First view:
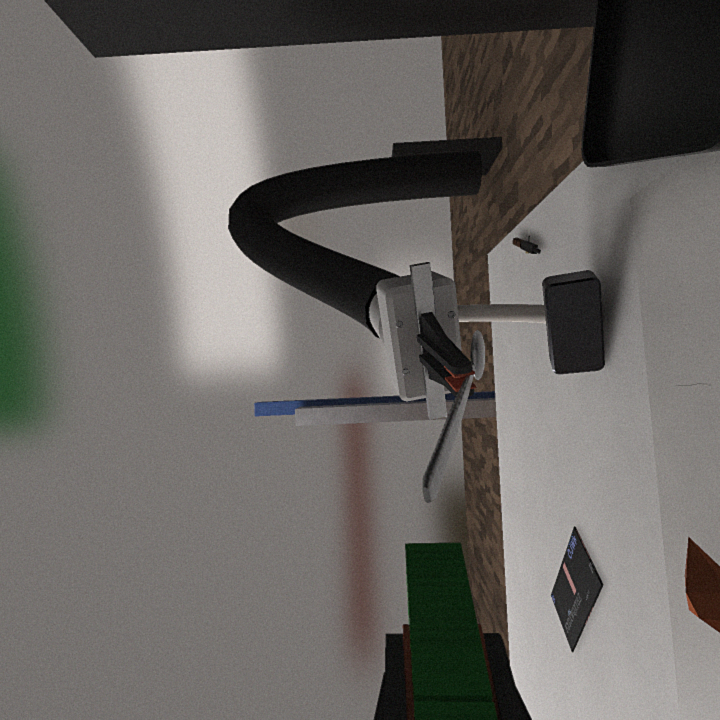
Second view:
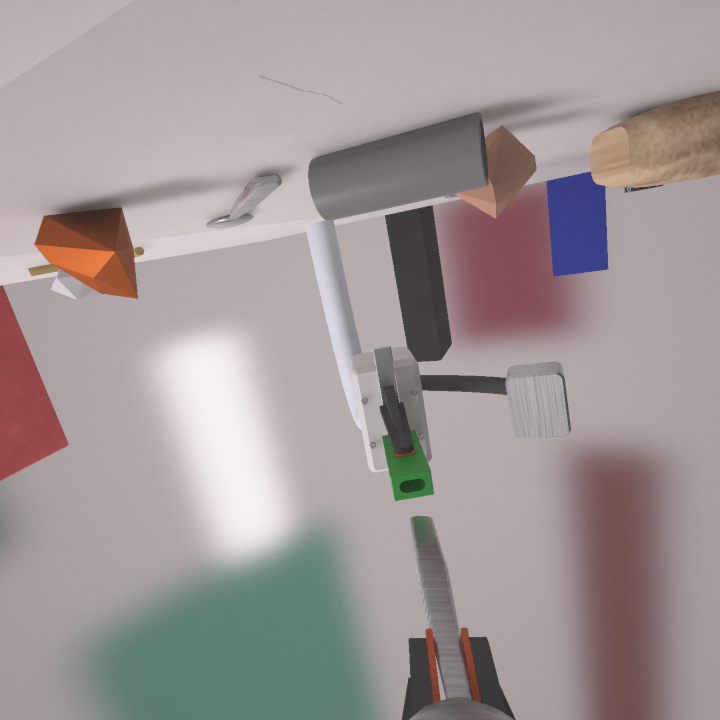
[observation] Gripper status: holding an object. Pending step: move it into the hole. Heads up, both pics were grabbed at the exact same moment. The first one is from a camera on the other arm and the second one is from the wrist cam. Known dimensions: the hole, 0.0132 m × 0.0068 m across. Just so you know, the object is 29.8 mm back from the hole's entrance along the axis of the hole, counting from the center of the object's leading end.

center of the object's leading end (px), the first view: (426, 495)
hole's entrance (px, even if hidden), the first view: (432, 570)
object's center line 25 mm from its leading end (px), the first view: (441, 454)
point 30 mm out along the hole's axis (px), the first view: (423, 493)
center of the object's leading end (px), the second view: (420, 518)
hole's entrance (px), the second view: (412, 485)
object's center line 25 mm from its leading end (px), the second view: (424, 537)
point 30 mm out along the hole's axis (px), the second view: (422, 520)
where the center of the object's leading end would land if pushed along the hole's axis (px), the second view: (411, 484)
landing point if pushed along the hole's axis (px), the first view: (436, 571)
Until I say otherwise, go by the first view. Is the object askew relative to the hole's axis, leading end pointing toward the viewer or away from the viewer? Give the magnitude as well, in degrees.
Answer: toward, 5°
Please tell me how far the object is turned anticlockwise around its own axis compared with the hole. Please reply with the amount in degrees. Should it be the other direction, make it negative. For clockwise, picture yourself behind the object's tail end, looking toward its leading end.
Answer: -9
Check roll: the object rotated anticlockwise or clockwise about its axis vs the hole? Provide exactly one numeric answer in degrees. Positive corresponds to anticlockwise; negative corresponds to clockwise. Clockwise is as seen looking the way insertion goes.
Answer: -9
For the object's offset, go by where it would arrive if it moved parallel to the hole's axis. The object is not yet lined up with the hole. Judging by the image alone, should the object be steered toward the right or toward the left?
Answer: Toward the left
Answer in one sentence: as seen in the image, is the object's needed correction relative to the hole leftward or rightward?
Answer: Its needed correction is leftward.
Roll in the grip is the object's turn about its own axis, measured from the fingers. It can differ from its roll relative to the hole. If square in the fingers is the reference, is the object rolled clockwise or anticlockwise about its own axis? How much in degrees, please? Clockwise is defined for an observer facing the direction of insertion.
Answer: clockwise, 3°
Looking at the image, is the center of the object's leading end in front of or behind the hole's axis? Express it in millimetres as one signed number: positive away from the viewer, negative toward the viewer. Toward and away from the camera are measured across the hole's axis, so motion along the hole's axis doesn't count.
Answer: 0.6
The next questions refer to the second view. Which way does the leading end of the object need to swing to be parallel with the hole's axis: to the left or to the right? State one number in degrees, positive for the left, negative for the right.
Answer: 1
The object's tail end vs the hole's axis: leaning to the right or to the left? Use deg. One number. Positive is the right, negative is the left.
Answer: -1
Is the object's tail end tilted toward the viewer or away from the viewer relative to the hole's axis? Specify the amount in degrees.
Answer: toward, 18°
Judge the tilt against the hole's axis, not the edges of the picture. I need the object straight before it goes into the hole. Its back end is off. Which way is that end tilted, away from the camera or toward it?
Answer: Toward the camera.
